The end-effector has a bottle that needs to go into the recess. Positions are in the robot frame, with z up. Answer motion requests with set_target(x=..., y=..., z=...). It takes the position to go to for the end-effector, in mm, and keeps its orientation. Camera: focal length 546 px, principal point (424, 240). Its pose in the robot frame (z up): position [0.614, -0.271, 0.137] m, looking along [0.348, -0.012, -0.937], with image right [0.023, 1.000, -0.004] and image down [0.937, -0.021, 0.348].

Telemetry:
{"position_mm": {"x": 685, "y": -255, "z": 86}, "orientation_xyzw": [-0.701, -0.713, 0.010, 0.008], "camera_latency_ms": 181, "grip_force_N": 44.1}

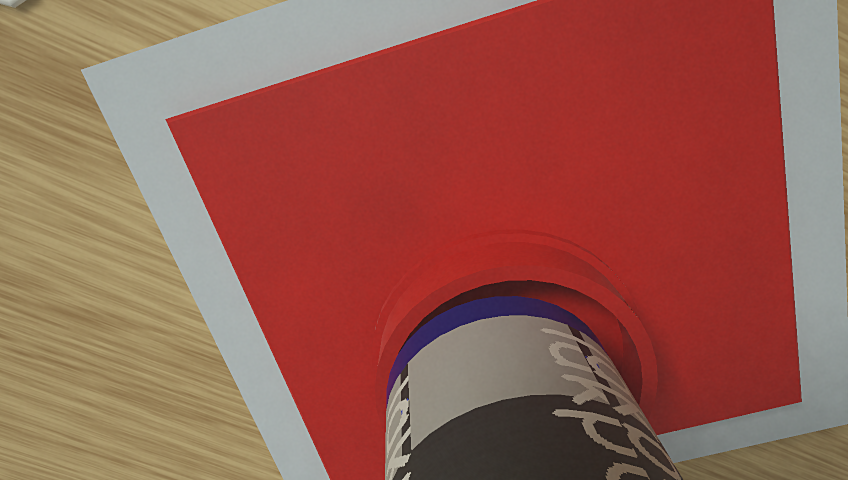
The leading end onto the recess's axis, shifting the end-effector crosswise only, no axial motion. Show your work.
Now at {"x": 685, "y": -255, "z": 86}
Move by {"x": 4, "y": 5, "z": 0}
x: 685 + 4 = 689
y: -255 + 5 = -250
z: 86 + 0 = 86
Answer: set_target(x=689, y=-250, z=86)
